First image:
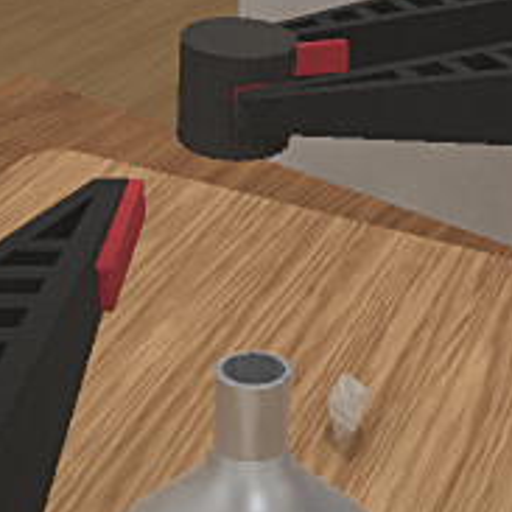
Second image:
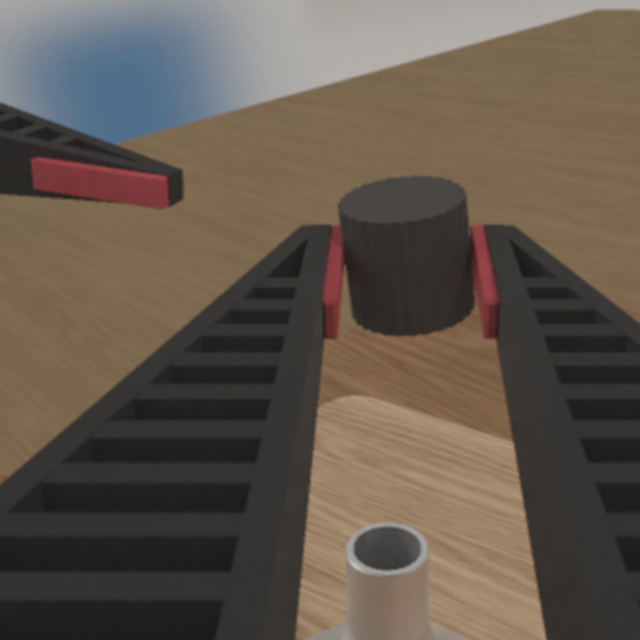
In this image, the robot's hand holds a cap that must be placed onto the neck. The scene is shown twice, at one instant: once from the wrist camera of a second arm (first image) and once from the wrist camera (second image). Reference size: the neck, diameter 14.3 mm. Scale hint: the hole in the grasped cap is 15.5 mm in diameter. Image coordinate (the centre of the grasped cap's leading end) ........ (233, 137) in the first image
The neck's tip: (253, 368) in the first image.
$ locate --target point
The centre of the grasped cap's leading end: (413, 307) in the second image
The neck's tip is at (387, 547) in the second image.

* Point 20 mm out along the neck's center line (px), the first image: (256, 269)
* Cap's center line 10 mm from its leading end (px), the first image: (236, 83)
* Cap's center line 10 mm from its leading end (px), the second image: (407, 249)
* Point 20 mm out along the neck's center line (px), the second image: (387, 447)
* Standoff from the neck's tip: 44 mm
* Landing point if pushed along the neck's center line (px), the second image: (411, 534)
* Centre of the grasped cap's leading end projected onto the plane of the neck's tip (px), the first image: (228, 360)
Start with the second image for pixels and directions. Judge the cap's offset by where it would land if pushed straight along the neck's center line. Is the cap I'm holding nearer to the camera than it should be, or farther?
It's farther than it should be.
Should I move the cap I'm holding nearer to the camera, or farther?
I should move it nearer.
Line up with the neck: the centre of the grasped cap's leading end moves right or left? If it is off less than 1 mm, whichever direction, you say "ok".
Left
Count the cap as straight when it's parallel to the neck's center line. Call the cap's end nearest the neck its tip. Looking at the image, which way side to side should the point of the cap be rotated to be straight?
Left
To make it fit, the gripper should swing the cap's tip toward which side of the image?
Left
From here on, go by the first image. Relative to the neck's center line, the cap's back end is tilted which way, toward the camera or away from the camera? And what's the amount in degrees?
6° toward
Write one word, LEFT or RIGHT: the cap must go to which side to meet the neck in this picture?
RIGHT
